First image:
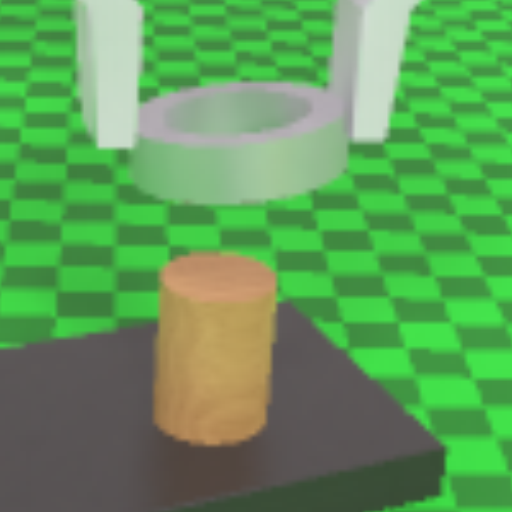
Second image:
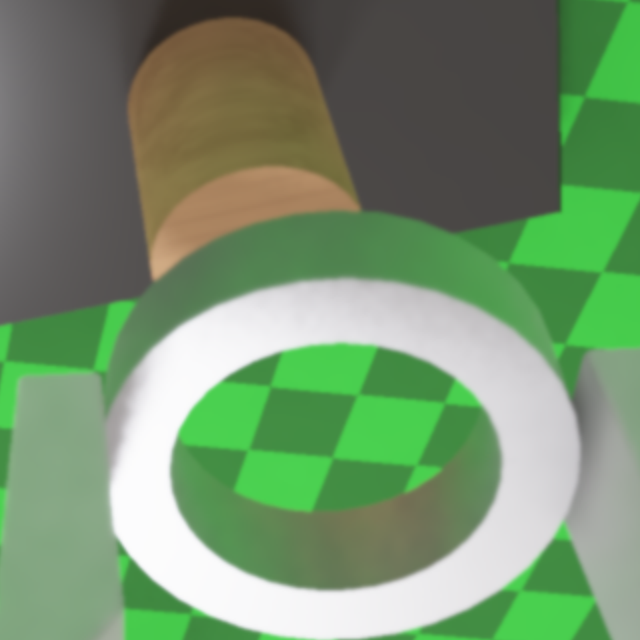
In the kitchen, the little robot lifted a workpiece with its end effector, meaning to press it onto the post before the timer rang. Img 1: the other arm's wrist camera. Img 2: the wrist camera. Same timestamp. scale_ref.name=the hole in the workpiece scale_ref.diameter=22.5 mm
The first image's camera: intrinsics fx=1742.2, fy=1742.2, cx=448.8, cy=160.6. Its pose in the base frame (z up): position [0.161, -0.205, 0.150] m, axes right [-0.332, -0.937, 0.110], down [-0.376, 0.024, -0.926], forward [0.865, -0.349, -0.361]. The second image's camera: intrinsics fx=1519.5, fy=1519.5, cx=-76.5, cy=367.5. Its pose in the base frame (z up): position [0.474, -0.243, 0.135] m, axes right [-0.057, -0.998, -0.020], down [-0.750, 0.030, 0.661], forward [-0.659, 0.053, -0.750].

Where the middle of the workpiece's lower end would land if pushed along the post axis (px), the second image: (285, 253)
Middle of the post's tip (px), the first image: (219, 277)

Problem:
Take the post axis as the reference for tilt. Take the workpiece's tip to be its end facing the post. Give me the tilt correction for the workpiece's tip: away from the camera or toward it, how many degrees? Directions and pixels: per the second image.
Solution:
Toward the camera, 7°

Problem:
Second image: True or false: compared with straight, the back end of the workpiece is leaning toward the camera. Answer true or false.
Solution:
true
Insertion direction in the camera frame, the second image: [0.02, -0.66, 0.75]
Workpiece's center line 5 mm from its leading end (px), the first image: (238, 137)
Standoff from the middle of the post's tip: 17.6 mm
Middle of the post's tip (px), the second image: (258, 256)

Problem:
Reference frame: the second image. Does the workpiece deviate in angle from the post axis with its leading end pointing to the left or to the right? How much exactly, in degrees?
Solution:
Right, 5 deg

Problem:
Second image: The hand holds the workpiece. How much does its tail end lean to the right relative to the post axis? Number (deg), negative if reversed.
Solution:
-5
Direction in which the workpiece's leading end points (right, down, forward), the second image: [0.15, -0.59, 0.80]
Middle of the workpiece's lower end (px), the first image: (240, 169)
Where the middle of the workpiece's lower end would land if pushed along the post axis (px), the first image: (233, 275)
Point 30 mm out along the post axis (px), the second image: (322, 523)
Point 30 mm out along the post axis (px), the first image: (232, 92)
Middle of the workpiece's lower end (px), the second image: (323, 396)

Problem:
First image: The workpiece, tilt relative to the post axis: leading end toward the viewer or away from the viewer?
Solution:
Toward
